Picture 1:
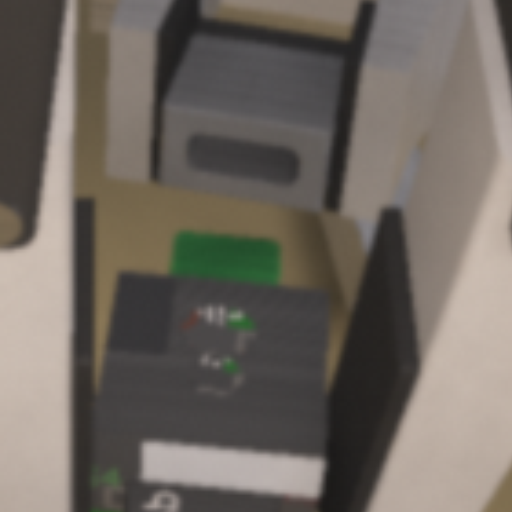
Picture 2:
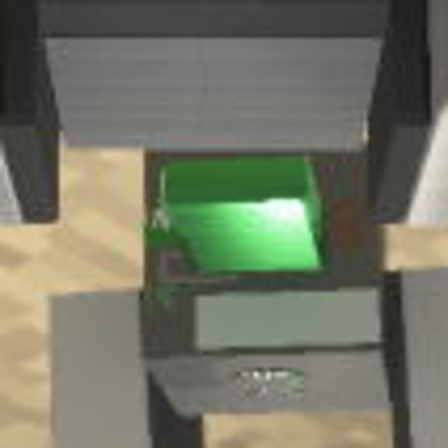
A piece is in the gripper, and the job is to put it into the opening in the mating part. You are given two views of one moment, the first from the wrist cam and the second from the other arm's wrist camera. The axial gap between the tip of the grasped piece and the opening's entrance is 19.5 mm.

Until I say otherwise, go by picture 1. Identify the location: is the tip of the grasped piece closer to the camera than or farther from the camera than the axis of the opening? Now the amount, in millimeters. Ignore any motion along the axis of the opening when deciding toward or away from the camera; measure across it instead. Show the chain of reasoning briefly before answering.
Picture 1: leading end at [227, 247], opening at [242, 160]
Picture 2: leading end at [235, 181], opening at [213, 70]
Let g be the gap along the axis, d the offset away from picture 1's camera, and s the offset to the right in picture 1
s ≈ 1.4 mm
In picture 1 it looks 9.6 mm out along the axis: 0.55 g + 0.83 d - 0.01 s = 9.6
In picture 2 it looks 8.5 mm out along the axis: 0.38 g - 0.91 d - 0.17 s = 8.5
Solving: g = 19.6 mm, d = -1.4 mm
Answer: Closer, 1.4 mm
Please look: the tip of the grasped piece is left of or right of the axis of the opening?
Right
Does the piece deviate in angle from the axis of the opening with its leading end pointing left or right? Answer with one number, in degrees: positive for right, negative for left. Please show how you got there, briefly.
Leading end at [227, 247]
30 mm back along its center line: [208, 435]
If it were straight, that would be at [169, 427]
The difference has a component of 40.0 px right
At about 10.62 px/mm, that's 40.0 / 10.62 = 3.8 mm
Its back end leans asin(3.8 / 30) = 7° that way, so its leading end points left
Answer: -7
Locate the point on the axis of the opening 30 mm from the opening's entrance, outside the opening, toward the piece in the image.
[192, 309]
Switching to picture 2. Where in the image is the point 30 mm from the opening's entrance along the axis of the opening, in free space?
[213, 211]
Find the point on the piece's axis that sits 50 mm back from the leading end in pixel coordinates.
[292, 341]
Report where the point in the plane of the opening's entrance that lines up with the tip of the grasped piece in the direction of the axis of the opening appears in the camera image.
[238, 85]
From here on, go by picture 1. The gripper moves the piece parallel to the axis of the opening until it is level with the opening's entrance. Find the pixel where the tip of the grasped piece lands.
[257, 155]
